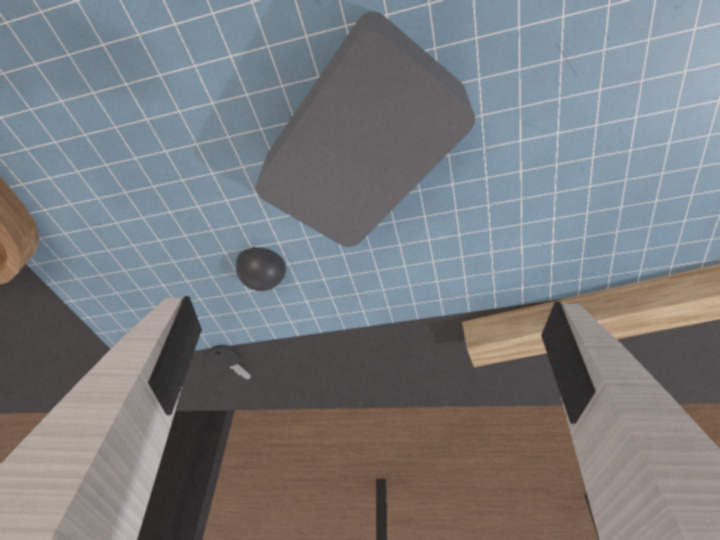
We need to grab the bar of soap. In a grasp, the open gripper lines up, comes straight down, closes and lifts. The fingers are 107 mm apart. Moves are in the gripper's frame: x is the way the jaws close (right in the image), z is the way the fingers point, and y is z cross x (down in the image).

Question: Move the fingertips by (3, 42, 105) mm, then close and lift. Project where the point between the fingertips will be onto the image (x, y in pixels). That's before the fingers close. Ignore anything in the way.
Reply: (377, 219)

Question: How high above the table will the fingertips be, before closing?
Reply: 6 mm

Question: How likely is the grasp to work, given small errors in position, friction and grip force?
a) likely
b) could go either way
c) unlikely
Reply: c

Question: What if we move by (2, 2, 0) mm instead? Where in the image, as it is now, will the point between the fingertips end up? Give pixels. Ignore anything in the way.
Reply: (376, 319)

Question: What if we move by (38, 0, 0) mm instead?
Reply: (496, 317)

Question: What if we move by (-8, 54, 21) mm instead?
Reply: (351, 362)

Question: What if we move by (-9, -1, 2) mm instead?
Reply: (342, 306)
